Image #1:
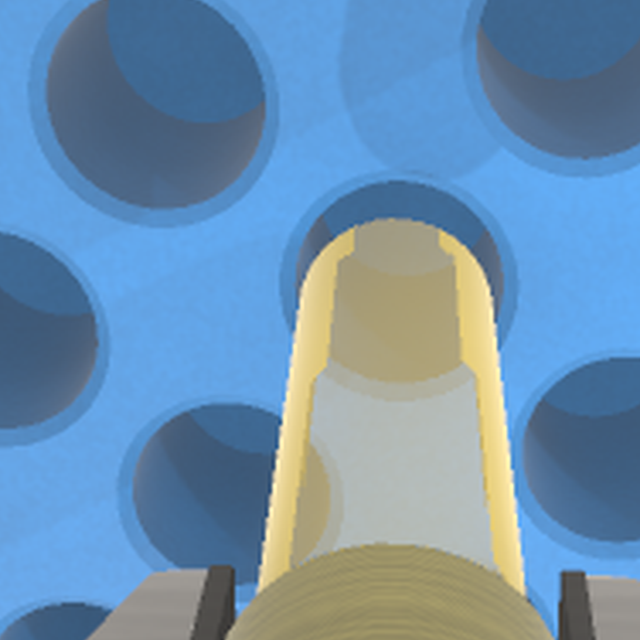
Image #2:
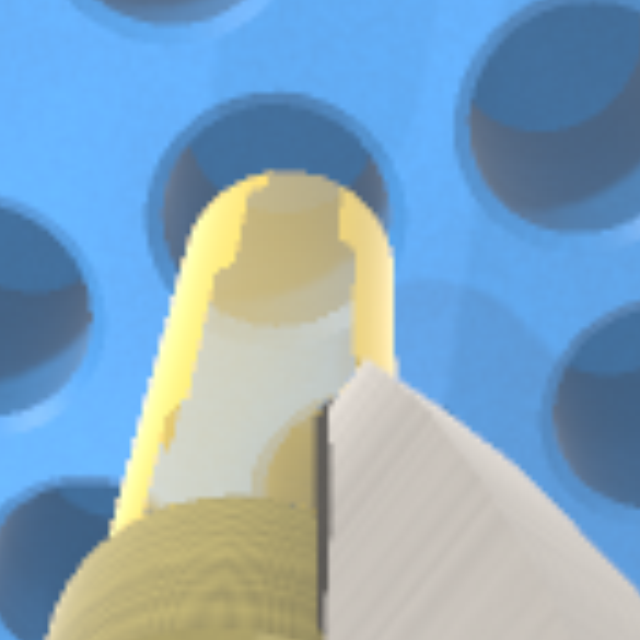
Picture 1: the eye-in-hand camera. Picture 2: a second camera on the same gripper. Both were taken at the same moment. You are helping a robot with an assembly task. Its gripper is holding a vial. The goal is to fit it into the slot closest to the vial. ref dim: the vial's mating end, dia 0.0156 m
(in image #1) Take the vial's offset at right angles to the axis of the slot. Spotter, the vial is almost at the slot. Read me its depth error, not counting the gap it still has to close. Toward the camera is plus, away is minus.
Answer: +1.4 mm

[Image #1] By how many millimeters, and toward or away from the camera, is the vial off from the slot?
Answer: 1.4 mm toward the camera.
